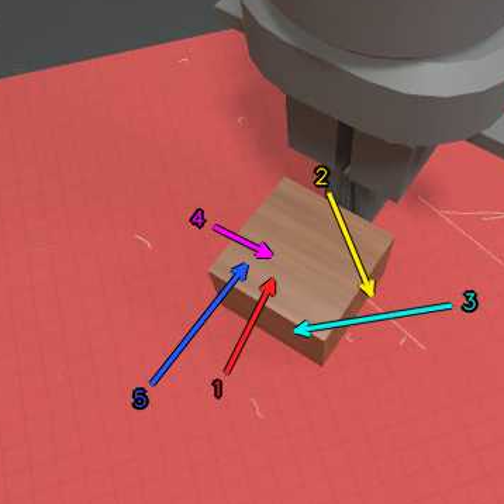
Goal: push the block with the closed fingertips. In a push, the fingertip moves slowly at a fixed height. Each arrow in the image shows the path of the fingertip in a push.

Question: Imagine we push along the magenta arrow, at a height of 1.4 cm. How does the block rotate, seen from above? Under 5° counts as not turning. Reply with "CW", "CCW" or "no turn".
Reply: no turn
